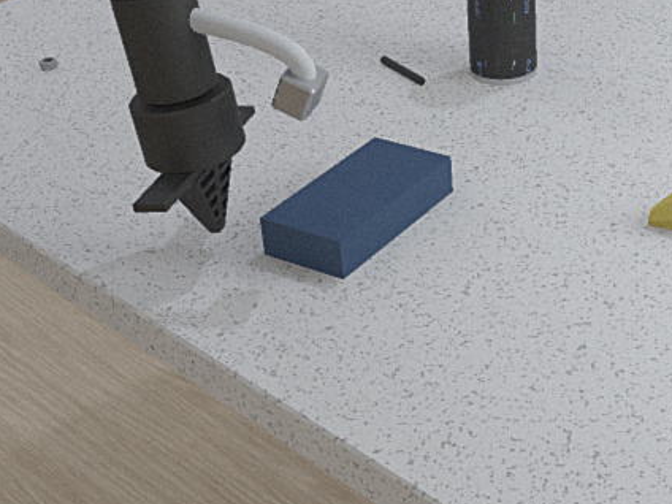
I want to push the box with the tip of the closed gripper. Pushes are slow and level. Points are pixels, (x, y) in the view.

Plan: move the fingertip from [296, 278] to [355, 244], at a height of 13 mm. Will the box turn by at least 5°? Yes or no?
Yes
